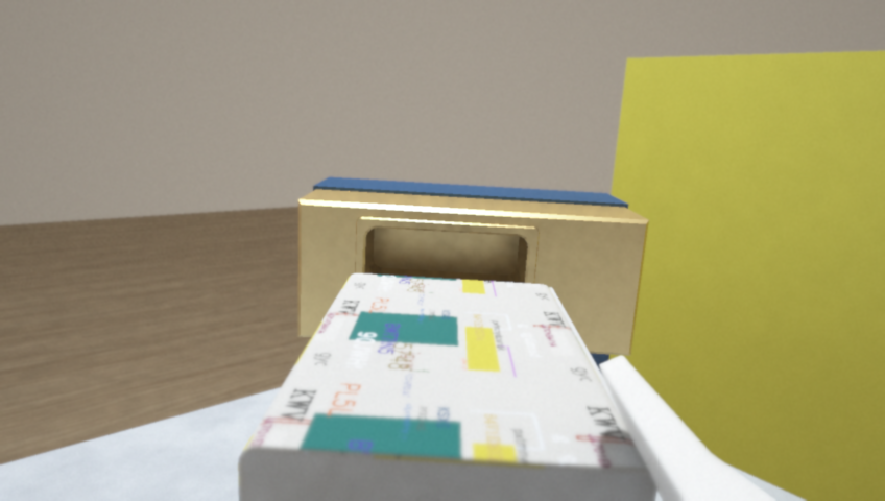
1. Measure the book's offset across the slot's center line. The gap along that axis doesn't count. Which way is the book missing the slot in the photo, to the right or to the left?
It's missing it to the right.
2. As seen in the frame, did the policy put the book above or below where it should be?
Below
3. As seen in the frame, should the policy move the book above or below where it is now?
Above
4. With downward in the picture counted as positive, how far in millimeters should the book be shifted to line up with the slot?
-1.1 mm
